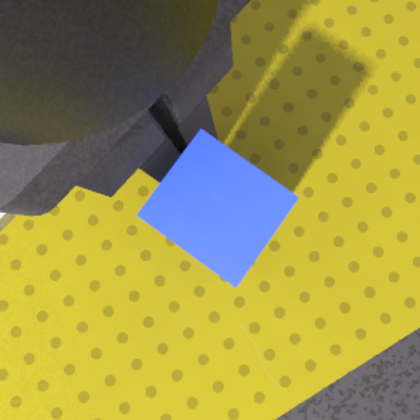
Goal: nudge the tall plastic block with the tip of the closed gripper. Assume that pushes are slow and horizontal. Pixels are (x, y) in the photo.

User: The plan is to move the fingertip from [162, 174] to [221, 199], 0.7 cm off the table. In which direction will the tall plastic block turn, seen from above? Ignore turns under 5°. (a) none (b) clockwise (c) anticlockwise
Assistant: b
